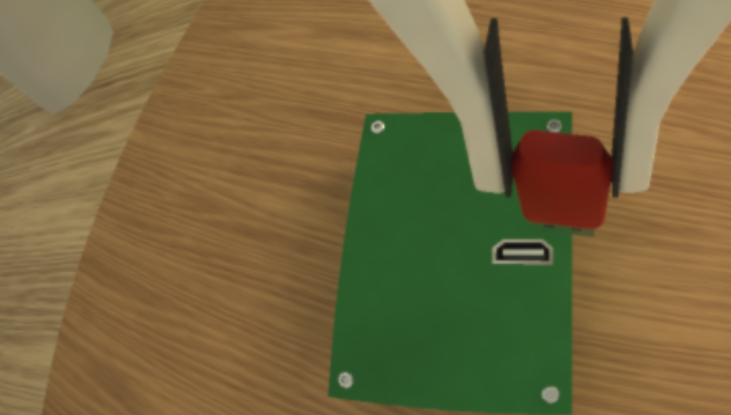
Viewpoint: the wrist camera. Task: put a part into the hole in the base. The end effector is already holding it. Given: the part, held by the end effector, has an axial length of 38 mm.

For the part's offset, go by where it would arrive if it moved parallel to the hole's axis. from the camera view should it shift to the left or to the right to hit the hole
to the left
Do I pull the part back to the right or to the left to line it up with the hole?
left
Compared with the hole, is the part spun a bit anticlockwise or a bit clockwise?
clockwise
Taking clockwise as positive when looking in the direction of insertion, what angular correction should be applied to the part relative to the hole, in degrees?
-7°
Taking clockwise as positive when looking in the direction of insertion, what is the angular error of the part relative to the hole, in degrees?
7°
